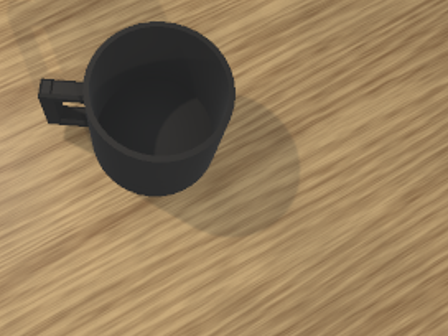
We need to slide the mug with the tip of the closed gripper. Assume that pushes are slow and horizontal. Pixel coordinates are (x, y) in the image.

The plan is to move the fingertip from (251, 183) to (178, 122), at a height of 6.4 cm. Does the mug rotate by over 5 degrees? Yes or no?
No
